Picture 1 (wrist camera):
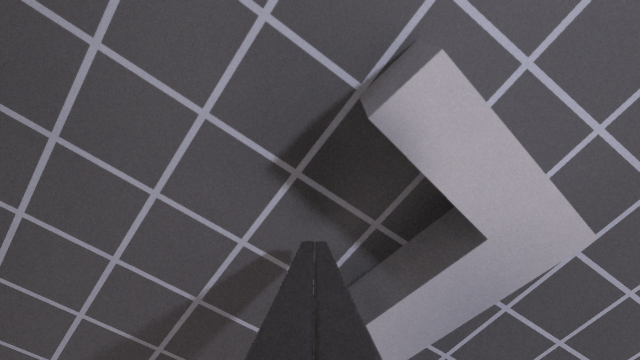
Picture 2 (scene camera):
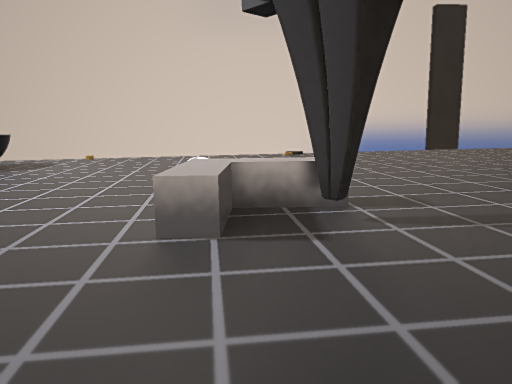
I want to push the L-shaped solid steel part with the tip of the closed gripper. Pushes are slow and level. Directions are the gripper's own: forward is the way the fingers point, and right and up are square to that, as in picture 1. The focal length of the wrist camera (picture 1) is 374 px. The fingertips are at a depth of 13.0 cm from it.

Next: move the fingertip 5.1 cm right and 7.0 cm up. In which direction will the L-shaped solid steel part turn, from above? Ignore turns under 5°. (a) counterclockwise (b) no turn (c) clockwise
c

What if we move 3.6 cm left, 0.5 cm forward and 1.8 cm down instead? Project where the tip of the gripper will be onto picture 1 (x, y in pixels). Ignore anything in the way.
[219, 276]

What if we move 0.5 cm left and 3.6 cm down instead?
[301, 322]

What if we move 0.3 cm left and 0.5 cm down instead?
[304, 259]
